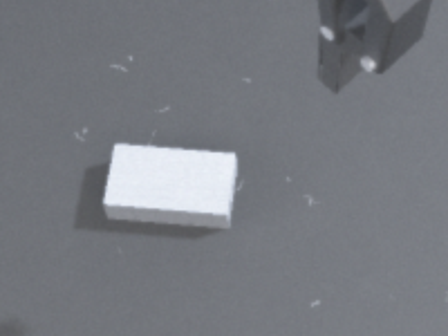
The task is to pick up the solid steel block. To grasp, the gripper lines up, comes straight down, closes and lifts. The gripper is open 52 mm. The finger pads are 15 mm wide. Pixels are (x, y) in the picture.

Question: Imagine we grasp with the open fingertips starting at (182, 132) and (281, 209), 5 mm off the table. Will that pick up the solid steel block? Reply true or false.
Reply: false
